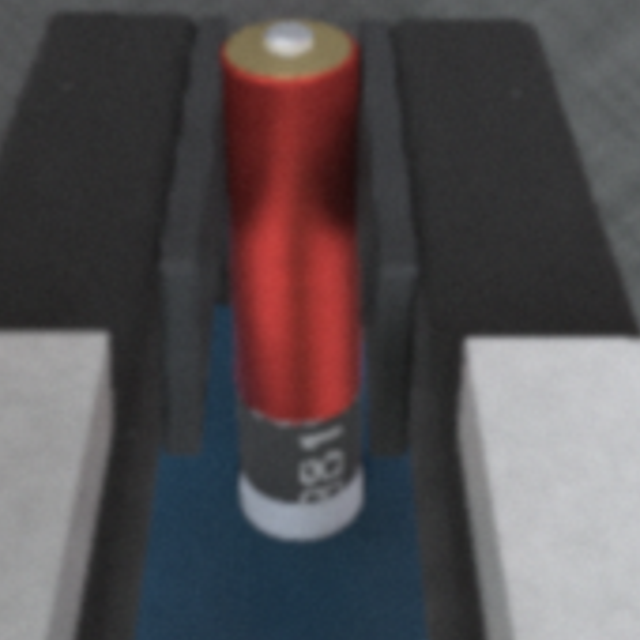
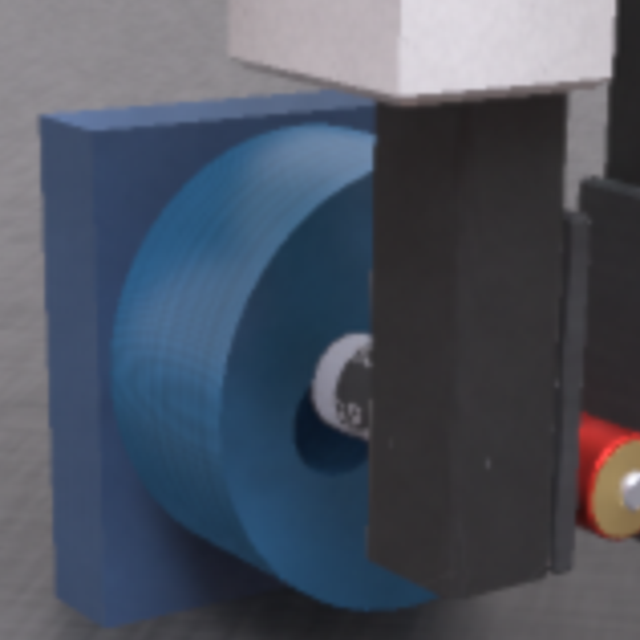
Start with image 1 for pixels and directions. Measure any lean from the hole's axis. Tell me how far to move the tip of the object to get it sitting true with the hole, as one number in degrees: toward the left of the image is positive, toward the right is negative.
2°
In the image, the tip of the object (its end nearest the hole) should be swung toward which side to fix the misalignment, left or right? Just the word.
left
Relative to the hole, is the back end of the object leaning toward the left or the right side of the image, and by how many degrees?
Toward the left side, 2 degrees
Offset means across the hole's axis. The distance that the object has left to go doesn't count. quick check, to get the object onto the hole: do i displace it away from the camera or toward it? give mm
away from the camera, 5 mm
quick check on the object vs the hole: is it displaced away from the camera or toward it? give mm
toward the camera, 5 mm
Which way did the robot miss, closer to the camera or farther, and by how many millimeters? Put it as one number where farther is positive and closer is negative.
-5 mm
